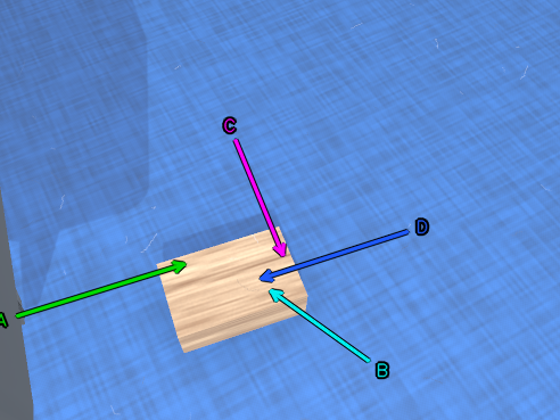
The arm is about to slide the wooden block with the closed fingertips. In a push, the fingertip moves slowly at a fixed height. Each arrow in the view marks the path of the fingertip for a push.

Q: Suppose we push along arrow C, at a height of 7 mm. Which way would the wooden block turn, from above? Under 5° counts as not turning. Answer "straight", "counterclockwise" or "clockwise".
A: clockwise
